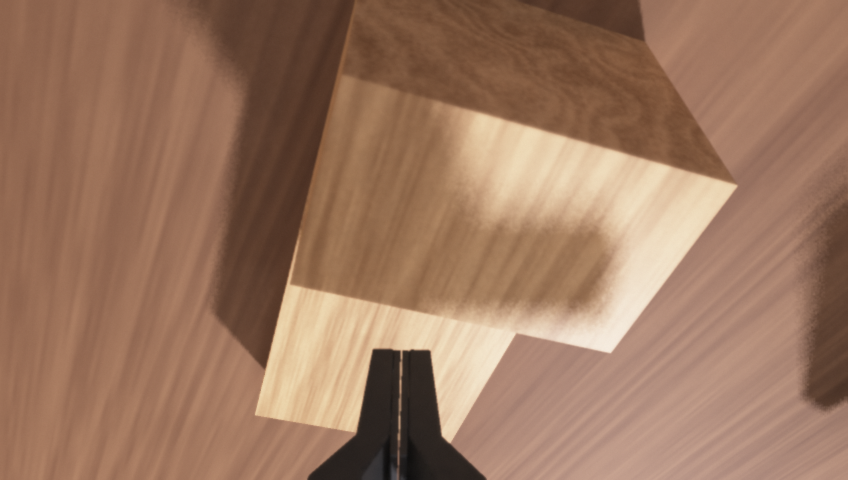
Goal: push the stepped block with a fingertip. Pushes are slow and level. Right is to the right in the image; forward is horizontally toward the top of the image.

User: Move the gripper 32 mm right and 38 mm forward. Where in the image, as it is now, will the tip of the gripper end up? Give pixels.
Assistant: (566, 249)

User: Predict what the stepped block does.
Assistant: It slides, and turns counterclockwise by about 15° (seen from above).

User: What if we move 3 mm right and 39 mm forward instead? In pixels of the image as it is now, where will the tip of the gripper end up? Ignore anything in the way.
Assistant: (410, 246)
